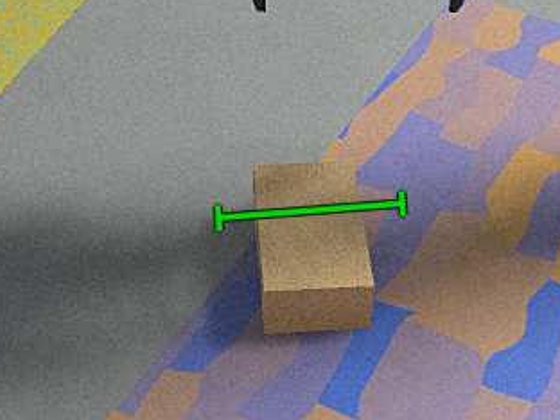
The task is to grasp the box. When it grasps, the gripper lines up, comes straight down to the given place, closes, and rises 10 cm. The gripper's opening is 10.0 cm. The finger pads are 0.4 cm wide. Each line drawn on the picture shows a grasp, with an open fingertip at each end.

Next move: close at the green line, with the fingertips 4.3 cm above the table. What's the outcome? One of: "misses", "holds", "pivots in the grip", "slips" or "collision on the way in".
misses
